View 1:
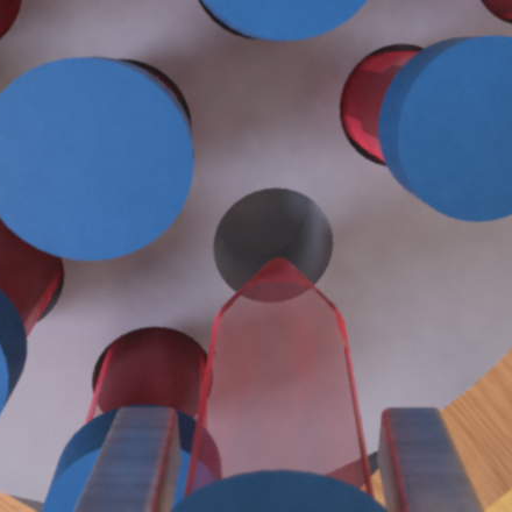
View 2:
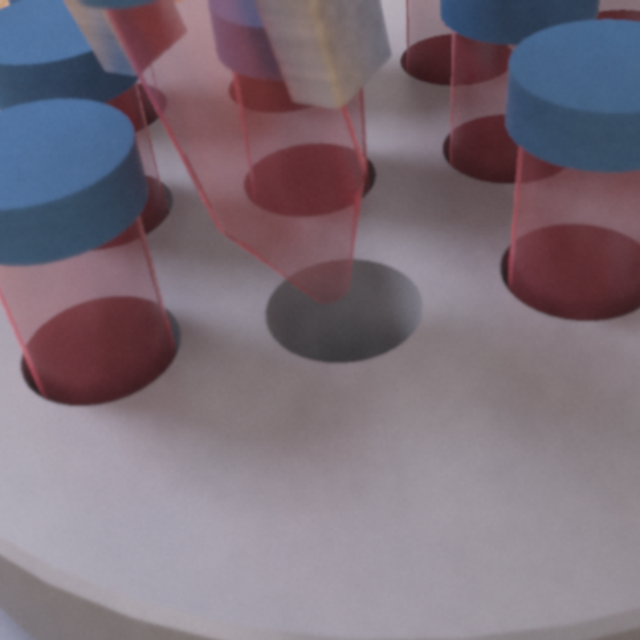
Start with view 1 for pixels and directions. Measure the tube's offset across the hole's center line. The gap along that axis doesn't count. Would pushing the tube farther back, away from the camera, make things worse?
Yes
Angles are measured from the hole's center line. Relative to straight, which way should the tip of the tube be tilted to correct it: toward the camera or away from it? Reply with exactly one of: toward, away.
away
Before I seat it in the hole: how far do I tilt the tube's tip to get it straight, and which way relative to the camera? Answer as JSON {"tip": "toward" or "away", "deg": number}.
{"tip": "away", "deg": 8}
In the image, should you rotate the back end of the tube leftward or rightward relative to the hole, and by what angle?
Rightward, 11°
